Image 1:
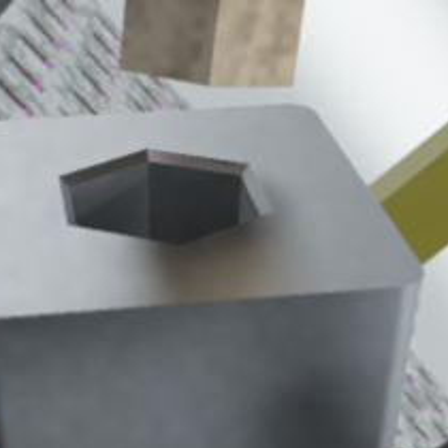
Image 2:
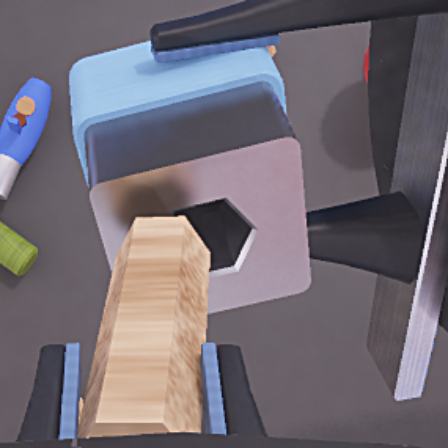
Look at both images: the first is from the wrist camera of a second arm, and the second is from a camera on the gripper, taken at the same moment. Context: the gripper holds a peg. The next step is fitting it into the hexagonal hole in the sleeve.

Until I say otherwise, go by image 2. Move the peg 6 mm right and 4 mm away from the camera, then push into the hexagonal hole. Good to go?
Not yet. Swing the peg's rear end 9 deg right and 8 deg away from the camera, pivoting on its tip. Twist it 8 deg counterclockwise, as seen from its rear end. Then make that move, and push it straight in.
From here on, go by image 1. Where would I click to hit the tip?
[203, 70]
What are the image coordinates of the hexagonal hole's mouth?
[162, 193]
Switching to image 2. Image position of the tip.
[162, 254]
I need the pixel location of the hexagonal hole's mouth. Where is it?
[206, 241]
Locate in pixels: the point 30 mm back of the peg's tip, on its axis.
[142, 398]
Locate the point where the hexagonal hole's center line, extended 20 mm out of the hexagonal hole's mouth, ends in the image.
[231, 335]
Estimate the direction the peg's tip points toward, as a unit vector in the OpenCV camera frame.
[0.10, -0.64, 0.76]
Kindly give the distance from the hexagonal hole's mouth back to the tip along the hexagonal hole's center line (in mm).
5 mm
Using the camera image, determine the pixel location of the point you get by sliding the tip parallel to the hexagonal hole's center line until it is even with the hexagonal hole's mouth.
[158, 231]
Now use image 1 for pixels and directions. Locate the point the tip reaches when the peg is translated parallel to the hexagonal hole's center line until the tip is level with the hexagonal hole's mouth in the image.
[201, 151]
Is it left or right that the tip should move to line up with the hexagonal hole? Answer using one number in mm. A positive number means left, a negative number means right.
3
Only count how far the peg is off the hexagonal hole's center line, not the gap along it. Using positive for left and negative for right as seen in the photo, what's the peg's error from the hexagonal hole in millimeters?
-3 mm
